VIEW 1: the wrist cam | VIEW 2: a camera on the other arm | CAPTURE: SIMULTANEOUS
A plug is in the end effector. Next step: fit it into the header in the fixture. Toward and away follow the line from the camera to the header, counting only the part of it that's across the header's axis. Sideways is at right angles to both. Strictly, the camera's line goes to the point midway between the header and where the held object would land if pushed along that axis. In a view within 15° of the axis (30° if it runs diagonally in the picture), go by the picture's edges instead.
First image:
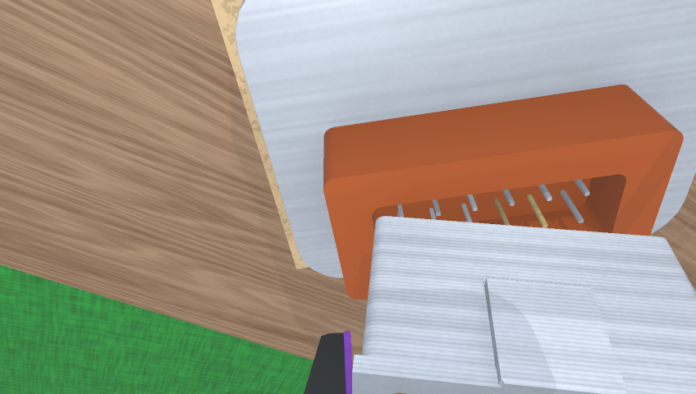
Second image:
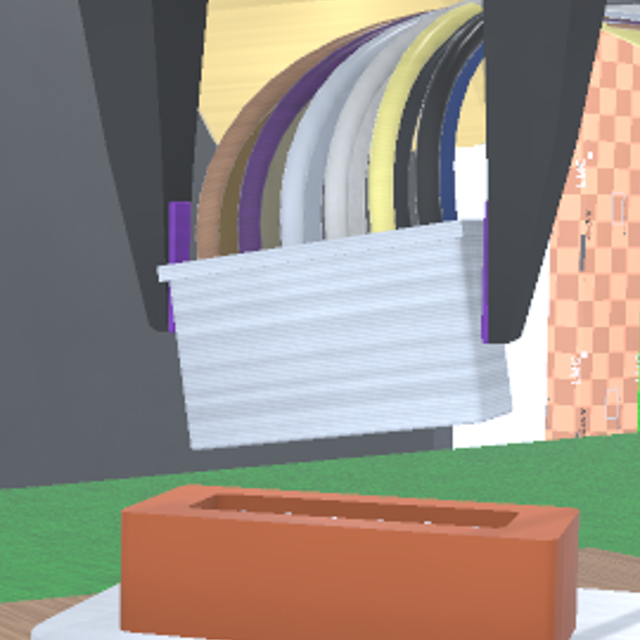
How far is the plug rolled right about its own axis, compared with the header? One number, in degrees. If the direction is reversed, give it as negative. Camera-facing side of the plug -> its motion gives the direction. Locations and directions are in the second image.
-8
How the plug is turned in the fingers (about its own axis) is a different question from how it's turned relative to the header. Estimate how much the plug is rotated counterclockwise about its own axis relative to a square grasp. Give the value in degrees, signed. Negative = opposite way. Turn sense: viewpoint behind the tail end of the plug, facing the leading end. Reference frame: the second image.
0
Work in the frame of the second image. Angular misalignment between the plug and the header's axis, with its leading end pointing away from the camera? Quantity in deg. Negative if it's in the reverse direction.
-2
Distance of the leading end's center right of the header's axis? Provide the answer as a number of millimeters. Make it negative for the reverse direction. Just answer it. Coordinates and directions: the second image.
-0.5
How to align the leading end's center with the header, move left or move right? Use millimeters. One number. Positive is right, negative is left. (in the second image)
0.5
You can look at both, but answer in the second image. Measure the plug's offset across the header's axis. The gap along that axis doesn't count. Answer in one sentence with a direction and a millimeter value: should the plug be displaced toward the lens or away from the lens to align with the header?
It should be displaced 2.4 mm toward the lens.
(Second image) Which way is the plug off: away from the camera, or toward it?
away
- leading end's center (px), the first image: (507, 260)
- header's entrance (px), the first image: (495, 226)
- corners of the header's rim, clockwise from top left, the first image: (370, 208), (628, 172), (609, 242), (380, 272)
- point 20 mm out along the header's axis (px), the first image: (538, 329)
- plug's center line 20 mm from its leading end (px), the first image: (533, 391)
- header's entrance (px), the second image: (352, 509)
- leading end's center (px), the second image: (349, 431)
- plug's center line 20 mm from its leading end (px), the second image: (329, 275)
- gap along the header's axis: 9.7 mm
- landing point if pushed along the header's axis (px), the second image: (348, 507)
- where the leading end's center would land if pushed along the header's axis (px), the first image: (489, 217)
